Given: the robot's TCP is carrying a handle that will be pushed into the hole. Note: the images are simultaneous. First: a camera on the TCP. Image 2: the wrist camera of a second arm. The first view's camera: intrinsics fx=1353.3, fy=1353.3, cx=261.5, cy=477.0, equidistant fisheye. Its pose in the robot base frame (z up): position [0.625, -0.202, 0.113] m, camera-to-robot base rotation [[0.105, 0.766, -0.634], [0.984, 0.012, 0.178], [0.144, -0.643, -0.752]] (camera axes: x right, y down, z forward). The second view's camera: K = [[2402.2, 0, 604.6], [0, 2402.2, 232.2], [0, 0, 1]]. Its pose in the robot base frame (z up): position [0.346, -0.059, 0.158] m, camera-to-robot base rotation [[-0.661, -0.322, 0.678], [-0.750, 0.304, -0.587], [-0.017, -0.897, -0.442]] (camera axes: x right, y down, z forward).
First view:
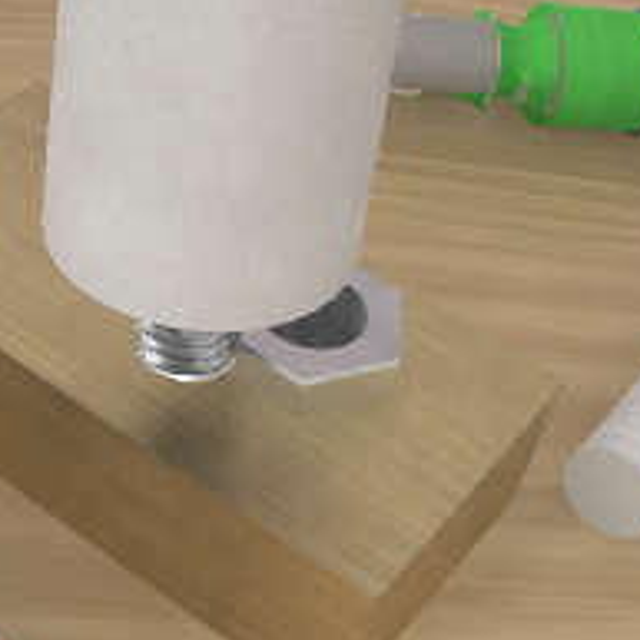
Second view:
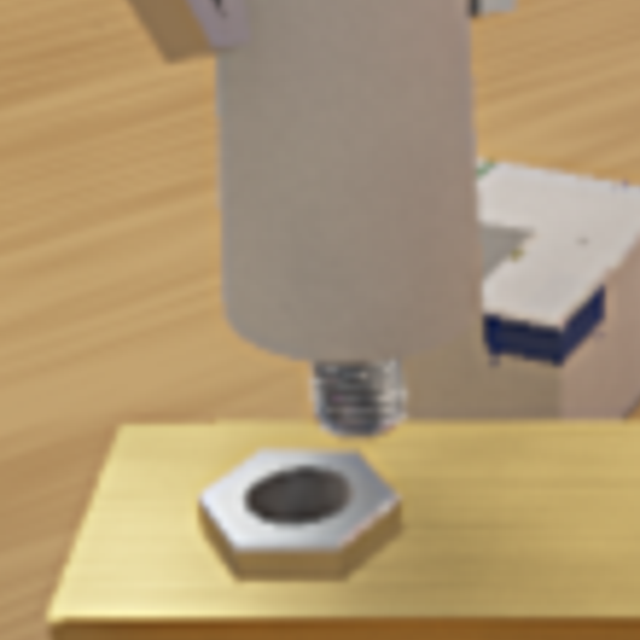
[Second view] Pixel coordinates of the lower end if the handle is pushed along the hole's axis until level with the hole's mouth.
[359, 425]
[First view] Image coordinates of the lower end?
[186, 348]
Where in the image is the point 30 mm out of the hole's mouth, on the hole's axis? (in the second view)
[275, 236]
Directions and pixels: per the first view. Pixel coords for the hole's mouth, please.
[311, 308]
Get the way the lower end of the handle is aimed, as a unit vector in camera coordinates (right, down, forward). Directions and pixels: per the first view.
[-0.13, 0.66, 0.74]
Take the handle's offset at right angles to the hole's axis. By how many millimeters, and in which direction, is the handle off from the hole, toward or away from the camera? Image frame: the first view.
10.0 mm toward the camera
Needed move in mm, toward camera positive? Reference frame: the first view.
-10.0 mm
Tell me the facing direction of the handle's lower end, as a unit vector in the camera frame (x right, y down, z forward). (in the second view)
[-0.01, 0.89, 0.45]
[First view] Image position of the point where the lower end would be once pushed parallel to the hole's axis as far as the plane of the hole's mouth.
[185, 355]
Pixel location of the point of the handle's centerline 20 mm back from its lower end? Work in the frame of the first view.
[208, 175]
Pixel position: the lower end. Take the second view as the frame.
[359, 417]
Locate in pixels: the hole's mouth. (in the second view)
[298, 495]
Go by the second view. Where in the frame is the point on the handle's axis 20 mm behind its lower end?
[352, 255]
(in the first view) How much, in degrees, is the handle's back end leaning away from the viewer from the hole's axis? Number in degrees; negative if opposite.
1
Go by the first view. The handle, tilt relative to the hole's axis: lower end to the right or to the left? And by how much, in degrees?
right, 1°
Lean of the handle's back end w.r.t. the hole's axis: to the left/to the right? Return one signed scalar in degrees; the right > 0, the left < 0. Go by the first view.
-1
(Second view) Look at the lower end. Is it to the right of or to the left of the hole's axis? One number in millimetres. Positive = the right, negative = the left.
7.1
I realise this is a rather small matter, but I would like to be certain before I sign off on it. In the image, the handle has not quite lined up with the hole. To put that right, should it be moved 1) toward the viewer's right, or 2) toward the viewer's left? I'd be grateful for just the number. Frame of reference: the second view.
2
